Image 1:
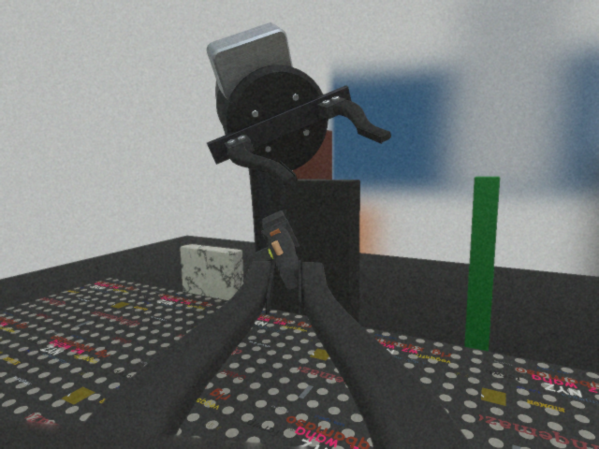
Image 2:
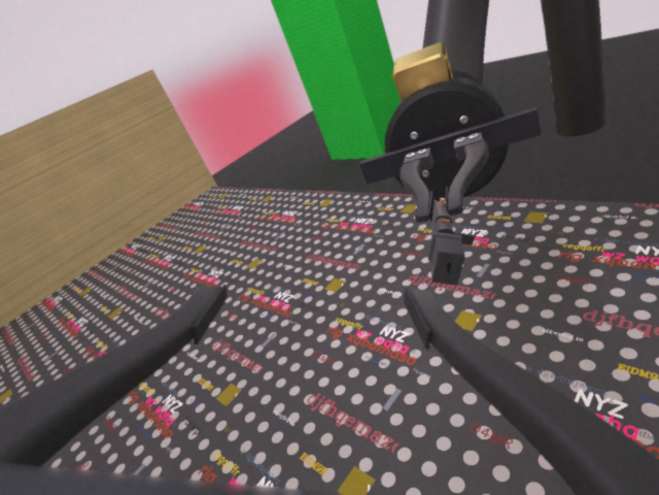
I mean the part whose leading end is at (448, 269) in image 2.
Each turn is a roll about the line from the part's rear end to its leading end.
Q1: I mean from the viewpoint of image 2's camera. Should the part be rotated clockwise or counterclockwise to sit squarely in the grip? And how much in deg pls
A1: Counterclockwise, 26 degrees
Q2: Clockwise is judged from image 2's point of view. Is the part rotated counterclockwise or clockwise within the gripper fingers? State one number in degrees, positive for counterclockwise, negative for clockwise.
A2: -26
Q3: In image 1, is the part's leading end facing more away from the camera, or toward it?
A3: Away
